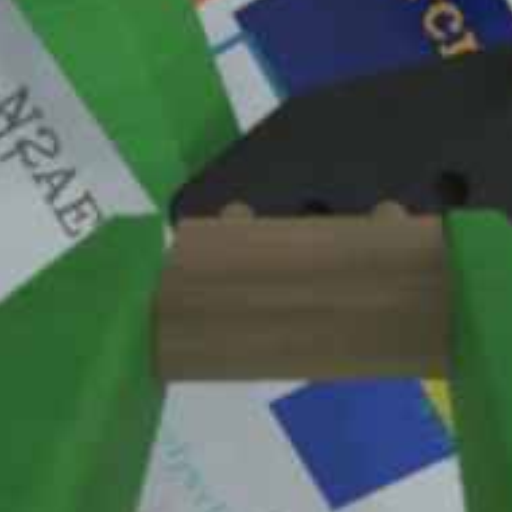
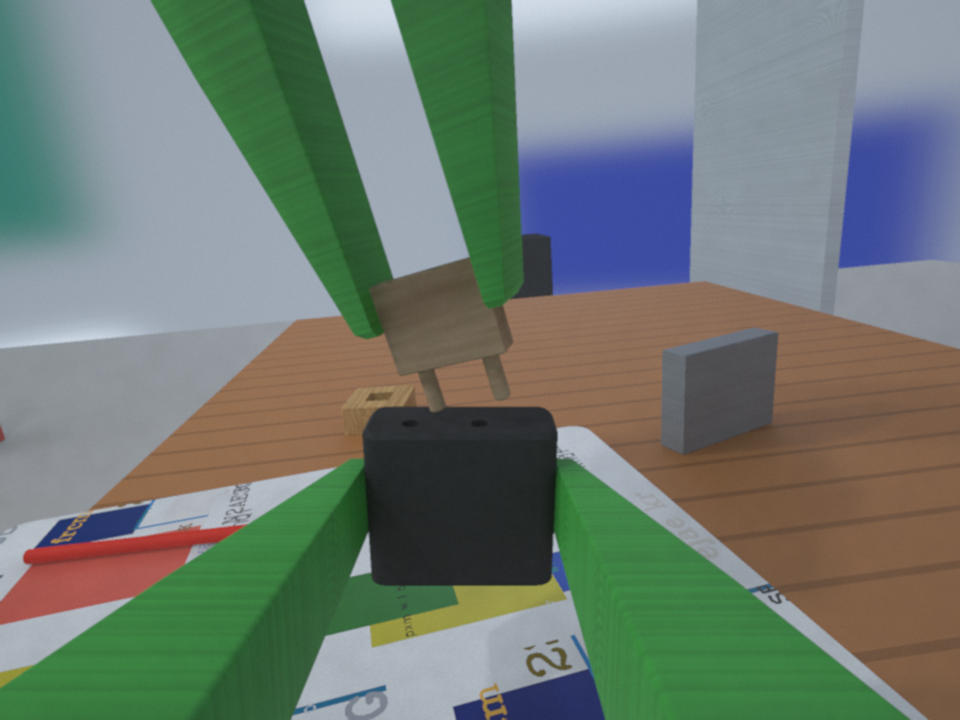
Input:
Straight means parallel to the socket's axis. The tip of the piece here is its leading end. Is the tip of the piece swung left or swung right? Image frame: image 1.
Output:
It's swung left.
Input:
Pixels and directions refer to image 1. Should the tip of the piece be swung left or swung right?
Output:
It should be swung right.
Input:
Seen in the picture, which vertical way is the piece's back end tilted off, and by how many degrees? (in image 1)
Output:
Up, 2°
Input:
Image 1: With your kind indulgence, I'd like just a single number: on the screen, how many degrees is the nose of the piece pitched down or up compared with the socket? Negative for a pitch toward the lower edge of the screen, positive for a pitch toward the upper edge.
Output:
-2°
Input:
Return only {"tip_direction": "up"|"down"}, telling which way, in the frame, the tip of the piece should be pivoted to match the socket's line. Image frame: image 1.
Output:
{"tip_direction": "up"}
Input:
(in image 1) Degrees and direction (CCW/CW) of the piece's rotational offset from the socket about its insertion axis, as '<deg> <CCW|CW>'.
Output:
17 CW
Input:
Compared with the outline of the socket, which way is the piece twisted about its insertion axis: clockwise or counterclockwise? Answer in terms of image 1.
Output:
It's twisted clockwise.
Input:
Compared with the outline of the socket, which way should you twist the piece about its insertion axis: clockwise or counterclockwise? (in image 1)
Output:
Twist it counterclockwise.
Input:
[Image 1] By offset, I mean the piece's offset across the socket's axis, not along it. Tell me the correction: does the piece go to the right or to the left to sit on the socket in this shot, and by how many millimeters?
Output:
To the right, 6 millimeters
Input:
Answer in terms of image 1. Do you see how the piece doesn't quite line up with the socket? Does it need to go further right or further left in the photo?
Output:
It needs to go further right.
